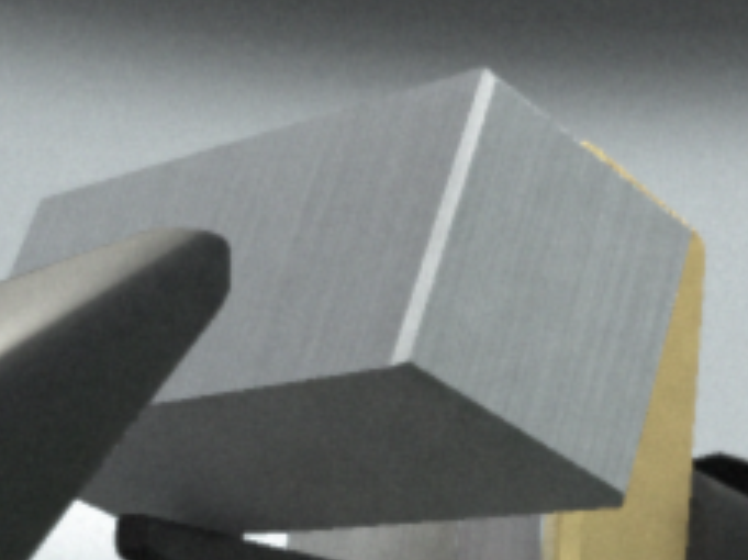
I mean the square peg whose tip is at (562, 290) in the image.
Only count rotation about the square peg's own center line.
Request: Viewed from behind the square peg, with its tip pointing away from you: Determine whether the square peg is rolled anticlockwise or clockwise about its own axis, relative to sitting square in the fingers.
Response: Anticlockwise

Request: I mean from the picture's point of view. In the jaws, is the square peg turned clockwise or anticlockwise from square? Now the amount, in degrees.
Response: 14° clockwise

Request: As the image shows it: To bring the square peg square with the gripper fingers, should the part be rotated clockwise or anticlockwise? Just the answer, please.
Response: Anticlockwise

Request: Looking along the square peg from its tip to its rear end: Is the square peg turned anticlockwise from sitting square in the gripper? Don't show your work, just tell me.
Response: No
